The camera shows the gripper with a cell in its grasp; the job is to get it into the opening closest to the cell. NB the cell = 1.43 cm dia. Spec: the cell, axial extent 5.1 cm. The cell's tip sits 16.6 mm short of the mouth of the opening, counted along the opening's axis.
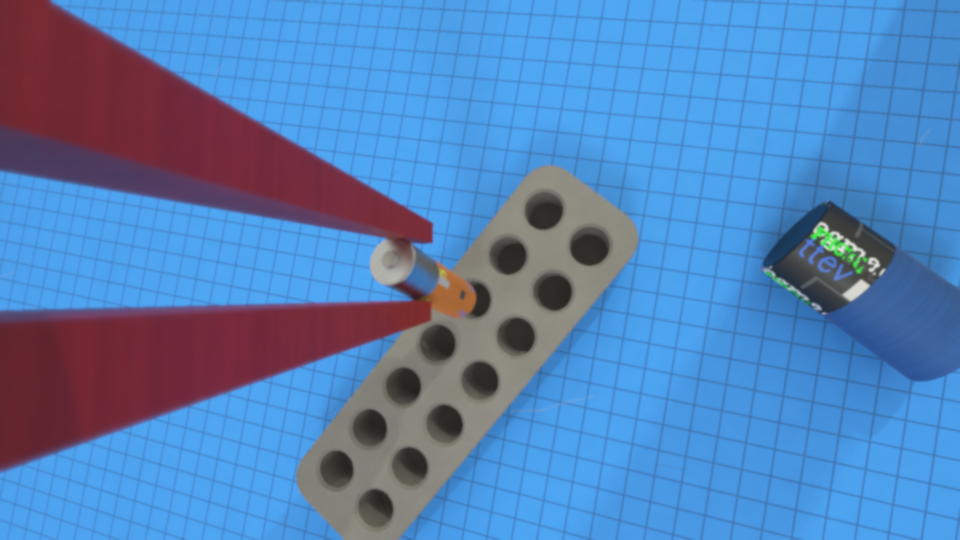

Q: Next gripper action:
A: Swing the cell's back end 8° right and 12° down in the image, pivoting on its tip. Move the cell 0.13 cm right. Then push it straight in.
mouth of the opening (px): (471, 299)
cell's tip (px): (458, 299)
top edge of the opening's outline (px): (471, 280)
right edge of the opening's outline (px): (490, 299)
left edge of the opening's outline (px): (453, 299)
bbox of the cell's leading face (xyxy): [440, 280, 476, 318]
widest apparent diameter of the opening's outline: 38 px
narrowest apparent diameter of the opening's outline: 37 px
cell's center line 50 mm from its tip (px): (391, 260)
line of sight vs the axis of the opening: 13°
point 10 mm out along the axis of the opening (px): (465, 299)
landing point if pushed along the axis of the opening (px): (468, 299)
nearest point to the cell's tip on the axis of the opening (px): (461, 299)
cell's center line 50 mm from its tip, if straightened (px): (412, 297)
